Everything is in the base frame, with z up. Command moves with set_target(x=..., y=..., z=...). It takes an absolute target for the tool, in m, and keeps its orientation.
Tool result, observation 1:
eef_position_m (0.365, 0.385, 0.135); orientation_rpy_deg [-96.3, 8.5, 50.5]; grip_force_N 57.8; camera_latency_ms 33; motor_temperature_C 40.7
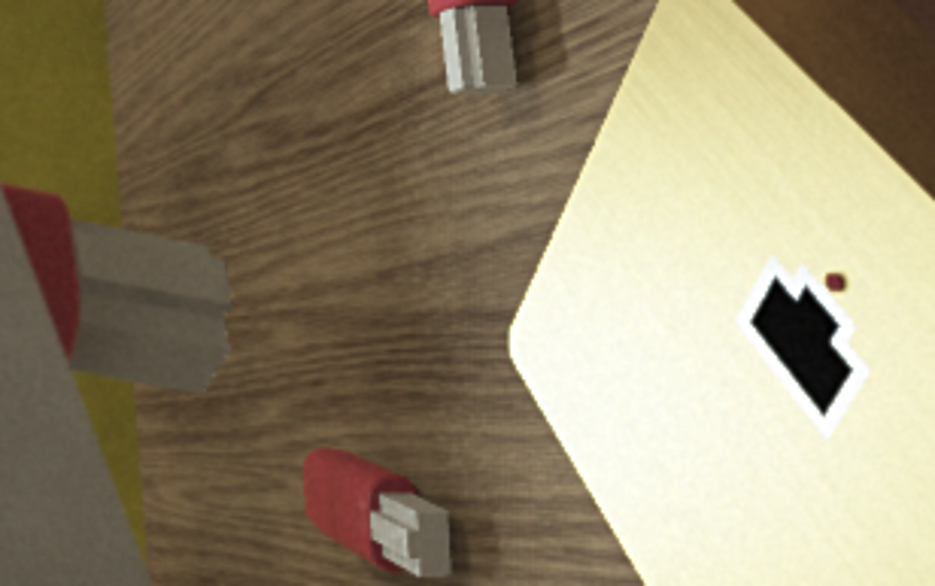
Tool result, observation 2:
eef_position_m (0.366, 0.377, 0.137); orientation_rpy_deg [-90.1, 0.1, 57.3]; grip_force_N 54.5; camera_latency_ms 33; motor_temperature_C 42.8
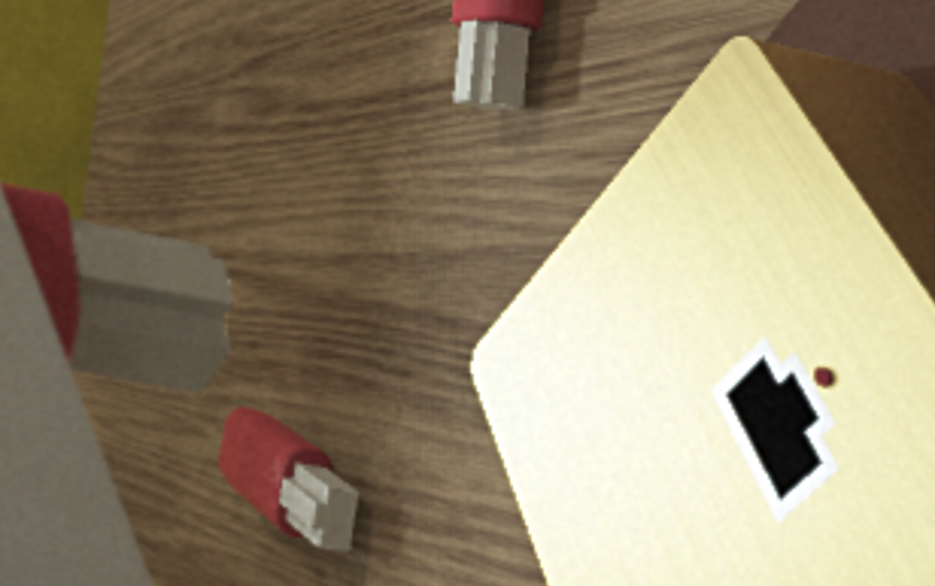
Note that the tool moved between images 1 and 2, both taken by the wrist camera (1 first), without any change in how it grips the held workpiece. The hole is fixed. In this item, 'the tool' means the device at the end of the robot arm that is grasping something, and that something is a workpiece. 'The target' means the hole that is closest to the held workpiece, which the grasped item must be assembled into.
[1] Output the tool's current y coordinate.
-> 0.377
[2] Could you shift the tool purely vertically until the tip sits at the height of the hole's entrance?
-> set_target(x=0.366, y=0.377, z=0.077)
